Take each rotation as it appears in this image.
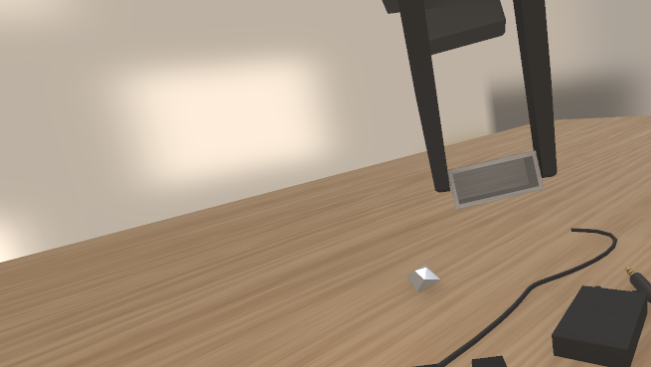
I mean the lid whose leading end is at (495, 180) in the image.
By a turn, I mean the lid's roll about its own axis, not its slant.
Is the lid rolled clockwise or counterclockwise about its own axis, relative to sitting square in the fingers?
Counterclockwise
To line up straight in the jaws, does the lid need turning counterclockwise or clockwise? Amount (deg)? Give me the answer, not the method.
Clockwise, 5°
